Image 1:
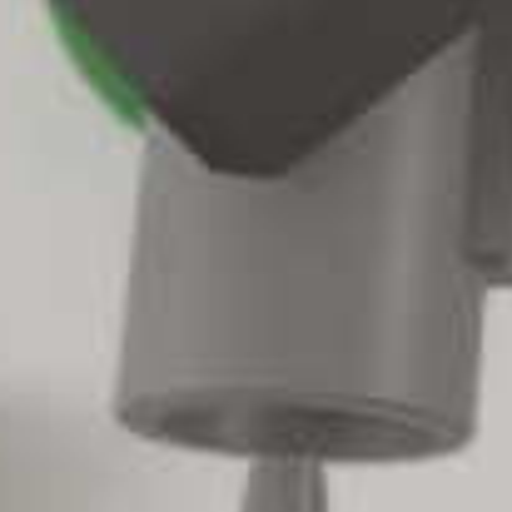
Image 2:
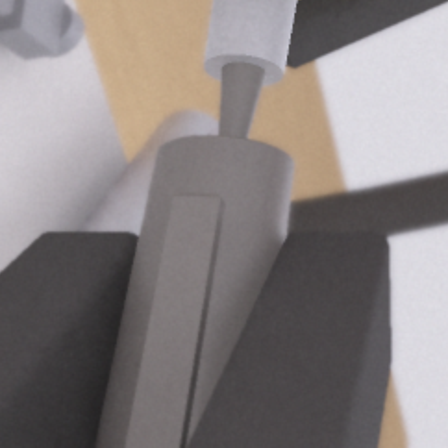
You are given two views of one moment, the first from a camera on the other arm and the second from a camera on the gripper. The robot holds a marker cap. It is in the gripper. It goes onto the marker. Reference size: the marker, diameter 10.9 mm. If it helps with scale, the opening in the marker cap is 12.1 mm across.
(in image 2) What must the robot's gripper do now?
It's lined up and straight, so push it straight on.
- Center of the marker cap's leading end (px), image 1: (297, 433)
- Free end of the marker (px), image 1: (288, 466)
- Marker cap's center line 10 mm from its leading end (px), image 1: (317, 220)
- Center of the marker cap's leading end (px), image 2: (227, 157)
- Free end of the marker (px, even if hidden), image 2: (231, 145)
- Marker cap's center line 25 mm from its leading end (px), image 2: (189, 391)
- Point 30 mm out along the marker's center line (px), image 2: (185, 429)
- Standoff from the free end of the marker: 1.6 mm
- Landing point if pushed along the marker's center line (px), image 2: (229, 144)
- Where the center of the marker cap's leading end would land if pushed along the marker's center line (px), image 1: (294, 467)
